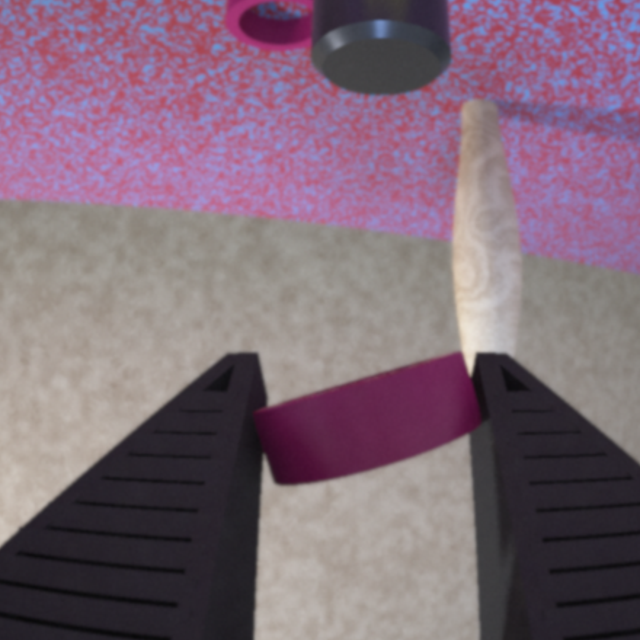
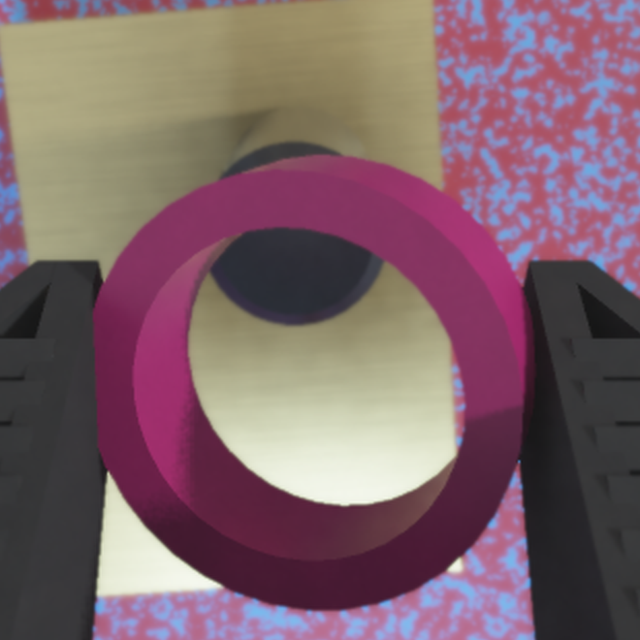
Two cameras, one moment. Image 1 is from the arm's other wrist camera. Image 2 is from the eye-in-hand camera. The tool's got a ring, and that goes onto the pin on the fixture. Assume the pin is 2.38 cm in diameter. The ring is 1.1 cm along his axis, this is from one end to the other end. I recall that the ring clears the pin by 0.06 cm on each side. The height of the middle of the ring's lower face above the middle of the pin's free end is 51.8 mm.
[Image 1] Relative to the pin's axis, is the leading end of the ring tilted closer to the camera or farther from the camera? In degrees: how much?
Closer, 2°
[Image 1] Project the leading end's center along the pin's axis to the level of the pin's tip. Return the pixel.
[358, 70]
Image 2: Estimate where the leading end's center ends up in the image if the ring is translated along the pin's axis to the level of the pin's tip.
[325, 234]
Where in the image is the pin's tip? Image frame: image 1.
[381, 69]
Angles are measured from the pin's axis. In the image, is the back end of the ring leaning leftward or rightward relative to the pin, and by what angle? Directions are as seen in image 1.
Rightward, 16°
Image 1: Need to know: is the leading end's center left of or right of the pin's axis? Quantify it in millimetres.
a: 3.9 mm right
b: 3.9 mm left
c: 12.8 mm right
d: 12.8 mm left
b
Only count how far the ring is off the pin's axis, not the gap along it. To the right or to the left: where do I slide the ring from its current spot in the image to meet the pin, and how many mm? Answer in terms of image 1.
To the right, 3.9 mm
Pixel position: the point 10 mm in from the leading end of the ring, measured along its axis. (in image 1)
[375, 444]
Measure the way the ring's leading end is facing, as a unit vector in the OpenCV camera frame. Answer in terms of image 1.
[-0.28, -0.96, 0.01]
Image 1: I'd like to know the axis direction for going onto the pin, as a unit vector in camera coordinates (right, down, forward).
[0.00, -1.00, 0.04]
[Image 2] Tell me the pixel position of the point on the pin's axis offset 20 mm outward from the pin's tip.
[291, 275]
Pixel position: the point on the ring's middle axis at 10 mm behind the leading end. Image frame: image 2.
[295, 394]
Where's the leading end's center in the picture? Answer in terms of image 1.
[357, 380]
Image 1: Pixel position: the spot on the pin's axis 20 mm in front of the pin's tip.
[382, 177]
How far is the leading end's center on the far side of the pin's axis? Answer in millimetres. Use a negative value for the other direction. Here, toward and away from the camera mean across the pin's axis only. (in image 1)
0.5
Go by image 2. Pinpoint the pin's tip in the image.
[294, 238]
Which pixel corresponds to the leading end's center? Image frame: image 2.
[332, 358]
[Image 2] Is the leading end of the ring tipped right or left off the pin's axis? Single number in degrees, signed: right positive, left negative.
16
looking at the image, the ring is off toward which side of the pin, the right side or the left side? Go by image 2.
the right side
